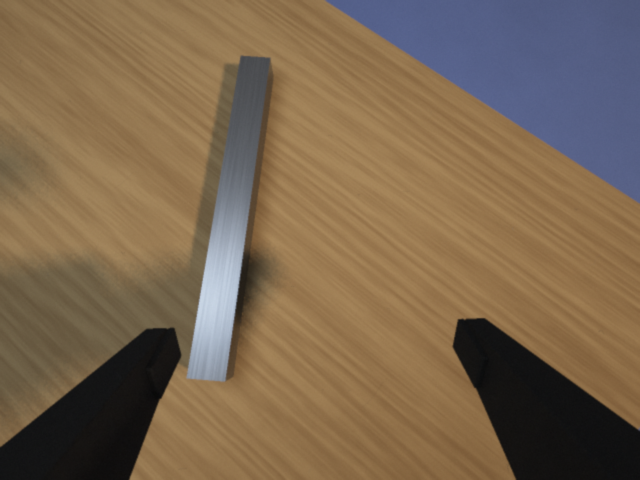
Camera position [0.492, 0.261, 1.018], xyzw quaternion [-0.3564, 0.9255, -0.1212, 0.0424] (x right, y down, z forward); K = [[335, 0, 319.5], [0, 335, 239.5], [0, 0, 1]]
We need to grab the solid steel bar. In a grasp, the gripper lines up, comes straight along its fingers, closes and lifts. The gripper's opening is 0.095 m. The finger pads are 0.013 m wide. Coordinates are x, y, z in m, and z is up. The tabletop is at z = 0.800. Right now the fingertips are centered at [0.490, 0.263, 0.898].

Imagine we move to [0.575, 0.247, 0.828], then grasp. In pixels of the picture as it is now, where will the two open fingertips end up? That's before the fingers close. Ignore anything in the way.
[149, 216] and [309, 212]

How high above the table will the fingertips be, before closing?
0.028 m

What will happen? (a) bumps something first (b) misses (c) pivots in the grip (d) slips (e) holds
b

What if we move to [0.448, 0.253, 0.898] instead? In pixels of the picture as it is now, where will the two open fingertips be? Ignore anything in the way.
[288, 407] and [575, 397]

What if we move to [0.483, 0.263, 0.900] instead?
[189, 357] and [474, 347]

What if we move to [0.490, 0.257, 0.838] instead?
[233, 328] and [416, 322]

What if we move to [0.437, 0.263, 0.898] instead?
[291, 458] and [587, 447]

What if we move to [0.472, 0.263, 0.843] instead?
[247, 363] and [440, 357]

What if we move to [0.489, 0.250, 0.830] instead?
[247, 318] and [421, 313]

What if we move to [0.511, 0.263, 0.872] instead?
[169, 304] and [391, 297]
